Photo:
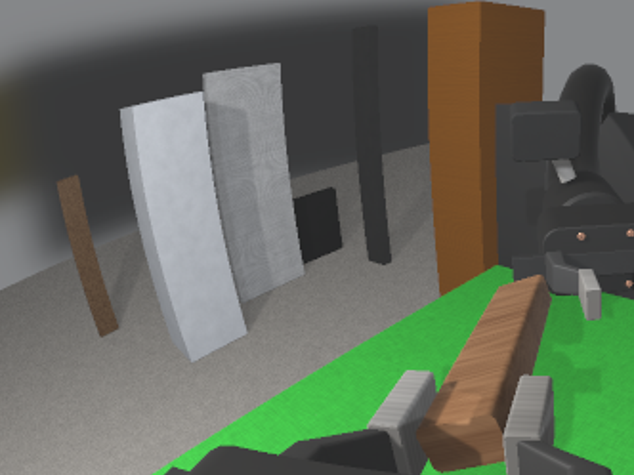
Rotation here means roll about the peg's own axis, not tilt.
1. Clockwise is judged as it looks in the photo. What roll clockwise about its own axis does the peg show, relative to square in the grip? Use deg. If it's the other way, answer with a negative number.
-17
